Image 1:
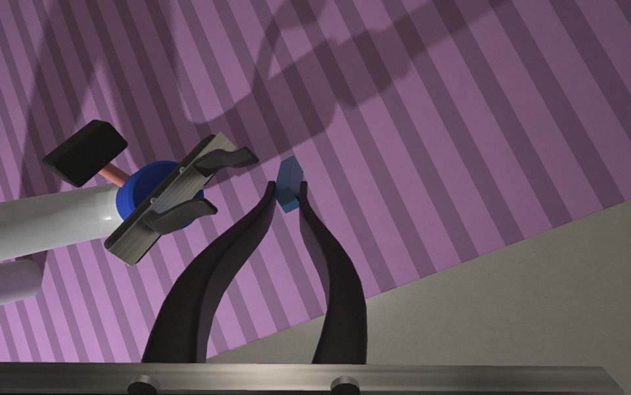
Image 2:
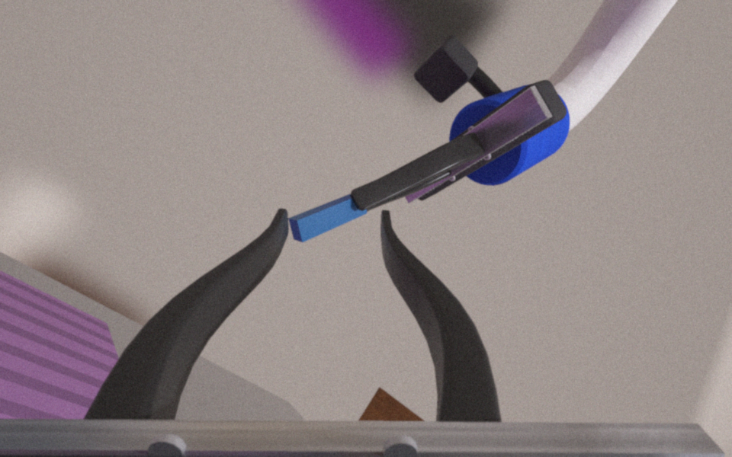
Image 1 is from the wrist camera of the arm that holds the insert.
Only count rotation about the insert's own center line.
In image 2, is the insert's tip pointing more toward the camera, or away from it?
toward
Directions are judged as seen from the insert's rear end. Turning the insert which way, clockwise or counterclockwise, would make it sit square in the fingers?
clockwise
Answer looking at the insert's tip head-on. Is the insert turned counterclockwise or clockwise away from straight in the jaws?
clockwise
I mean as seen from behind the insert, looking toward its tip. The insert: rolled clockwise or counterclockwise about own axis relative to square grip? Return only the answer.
counterclockwise
